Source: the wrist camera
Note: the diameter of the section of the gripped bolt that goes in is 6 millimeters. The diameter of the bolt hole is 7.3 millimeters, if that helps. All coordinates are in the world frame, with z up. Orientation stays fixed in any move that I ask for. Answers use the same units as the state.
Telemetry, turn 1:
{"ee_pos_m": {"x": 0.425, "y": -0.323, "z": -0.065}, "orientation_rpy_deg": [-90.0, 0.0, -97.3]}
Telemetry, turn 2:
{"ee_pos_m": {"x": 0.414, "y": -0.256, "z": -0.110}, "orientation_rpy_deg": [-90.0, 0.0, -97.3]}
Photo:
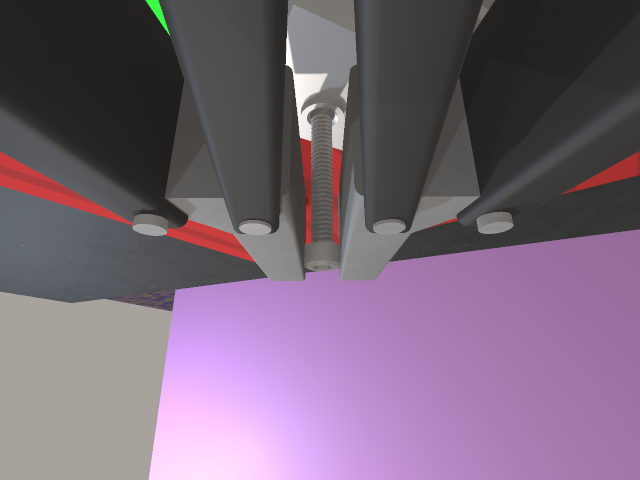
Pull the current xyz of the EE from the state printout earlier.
{"x": 0.414, "y": -0.256, "z": -0.110}
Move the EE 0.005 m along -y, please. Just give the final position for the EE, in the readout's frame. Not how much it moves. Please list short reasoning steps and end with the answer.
Now at {"x": 0.414, "y": -0.256, "z": -0.110}
Move by {"x": 0.000, "y": -0.005, "z": 0.000}
x: 0.414 + 0.000 = 0.414
y: -0.256 - 0.005 = -0.261
z: -0.110 + 0.000 = -0.110
Final answer: {"x": 0.414, "y": -0.261, "z": -0.110}
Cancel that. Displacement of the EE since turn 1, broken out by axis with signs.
{"x": -0.011, "y": 0.067, "z": -0.045}
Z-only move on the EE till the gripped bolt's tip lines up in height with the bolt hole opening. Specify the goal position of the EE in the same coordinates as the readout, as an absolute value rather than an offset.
{"x": 0.414, "y": -0.256, "z": -0.111}
